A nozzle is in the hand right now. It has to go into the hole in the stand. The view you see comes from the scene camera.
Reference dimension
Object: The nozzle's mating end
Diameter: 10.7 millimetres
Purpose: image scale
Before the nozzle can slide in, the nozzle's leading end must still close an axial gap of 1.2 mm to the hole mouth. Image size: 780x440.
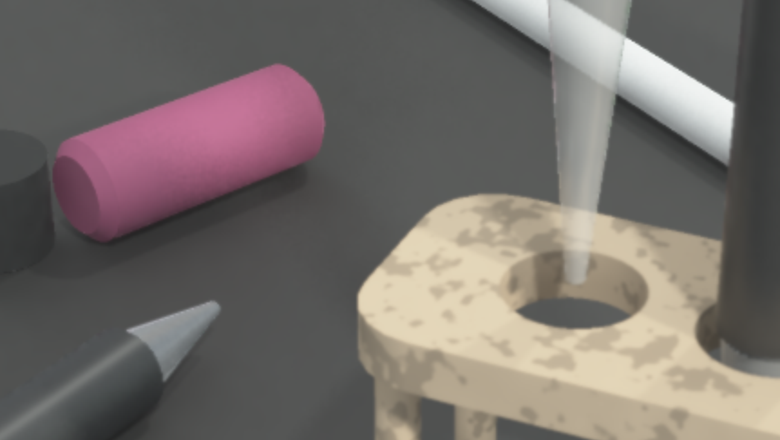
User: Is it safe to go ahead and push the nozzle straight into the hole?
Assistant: Yes. It's lined up and straight, so push it straight in.
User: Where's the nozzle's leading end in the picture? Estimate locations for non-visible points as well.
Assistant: [575, 278]
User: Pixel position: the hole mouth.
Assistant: [574, 288]
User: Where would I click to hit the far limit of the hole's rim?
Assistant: [576, 250]
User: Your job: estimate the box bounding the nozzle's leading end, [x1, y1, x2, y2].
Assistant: [565, 273, 585, 284]
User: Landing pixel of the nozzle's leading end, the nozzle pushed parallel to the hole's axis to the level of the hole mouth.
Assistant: [574, 288]
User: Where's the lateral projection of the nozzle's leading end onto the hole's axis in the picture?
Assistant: [574, 279]
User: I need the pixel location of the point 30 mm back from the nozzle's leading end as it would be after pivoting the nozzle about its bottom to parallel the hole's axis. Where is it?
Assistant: [587, 28]
